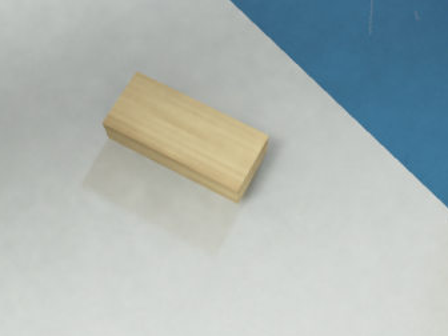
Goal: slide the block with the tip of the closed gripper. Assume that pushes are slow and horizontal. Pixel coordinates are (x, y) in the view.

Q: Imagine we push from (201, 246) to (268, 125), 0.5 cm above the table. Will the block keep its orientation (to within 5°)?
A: No
